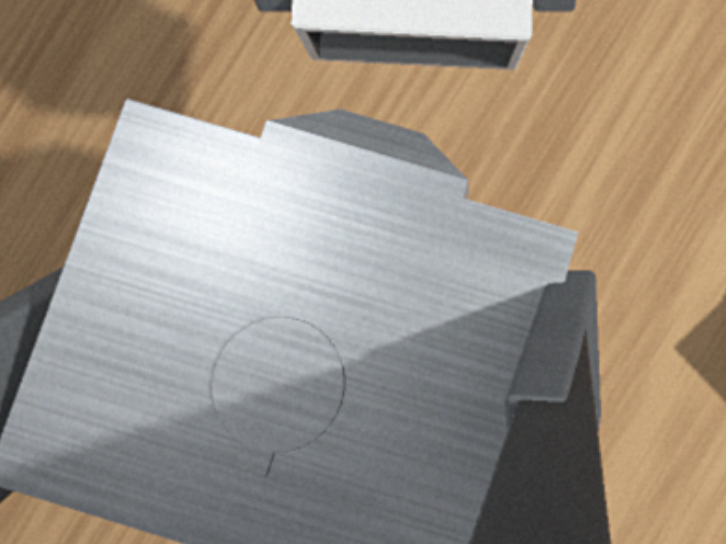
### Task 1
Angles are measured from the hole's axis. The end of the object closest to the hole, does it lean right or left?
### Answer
It leans right.
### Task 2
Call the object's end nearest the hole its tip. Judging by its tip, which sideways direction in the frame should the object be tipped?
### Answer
Left
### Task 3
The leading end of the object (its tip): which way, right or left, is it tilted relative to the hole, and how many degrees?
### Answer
Right, 15°
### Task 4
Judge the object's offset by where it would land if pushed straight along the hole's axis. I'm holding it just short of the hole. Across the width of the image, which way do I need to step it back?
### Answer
To the right.
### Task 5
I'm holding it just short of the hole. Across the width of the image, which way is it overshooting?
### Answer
To the left.
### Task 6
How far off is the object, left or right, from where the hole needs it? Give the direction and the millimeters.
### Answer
3.6 mm left
